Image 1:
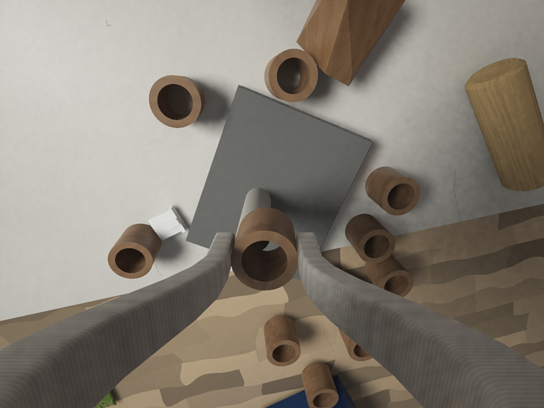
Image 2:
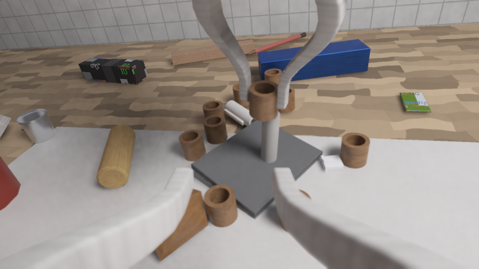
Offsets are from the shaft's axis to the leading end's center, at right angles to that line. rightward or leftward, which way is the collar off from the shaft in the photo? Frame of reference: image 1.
rightward

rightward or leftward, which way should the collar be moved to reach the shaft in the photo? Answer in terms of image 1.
leftward

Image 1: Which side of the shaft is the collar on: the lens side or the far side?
the lens side

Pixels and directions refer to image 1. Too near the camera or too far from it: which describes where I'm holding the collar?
Too near the camera.
